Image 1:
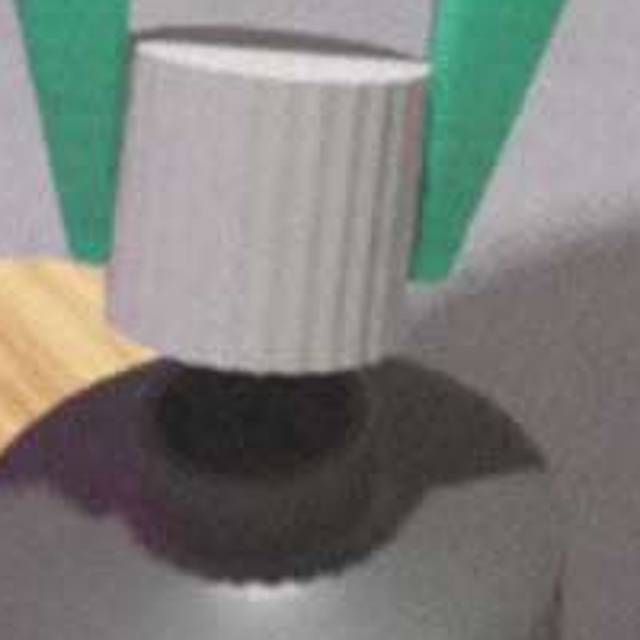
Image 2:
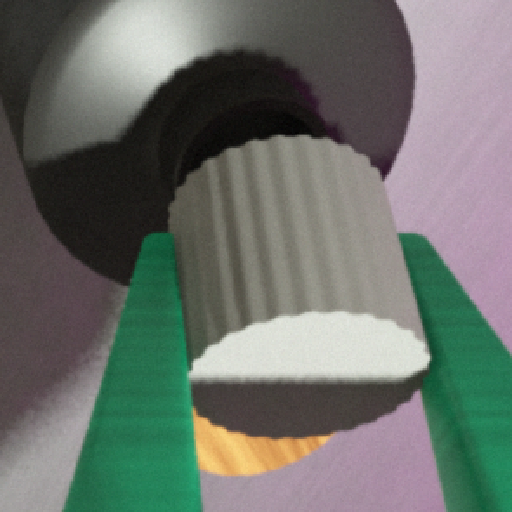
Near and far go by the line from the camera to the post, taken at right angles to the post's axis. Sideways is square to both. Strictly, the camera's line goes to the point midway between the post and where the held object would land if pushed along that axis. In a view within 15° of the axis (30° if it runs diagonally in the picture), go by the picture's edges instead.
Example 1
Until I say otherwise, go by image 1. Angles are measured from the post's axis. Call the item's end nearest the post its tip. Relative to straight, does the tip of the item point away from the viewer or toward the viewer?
toward

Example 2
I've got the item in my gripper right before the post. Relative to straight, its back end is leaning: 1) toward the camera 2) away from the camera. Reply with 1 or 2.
2

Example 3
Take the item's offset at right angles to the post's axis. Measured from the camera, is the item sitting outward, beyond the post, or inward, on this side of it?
Outward

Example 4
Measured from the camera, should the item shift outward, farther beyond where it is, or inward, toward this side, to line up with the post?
Inward

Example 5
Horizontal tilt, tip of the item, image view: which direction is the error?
Left

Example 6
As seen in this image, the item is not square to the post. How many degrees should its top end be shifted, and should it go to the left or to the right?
8.8 degrees, to the left

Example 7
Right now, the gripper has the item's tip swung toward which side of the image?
Left
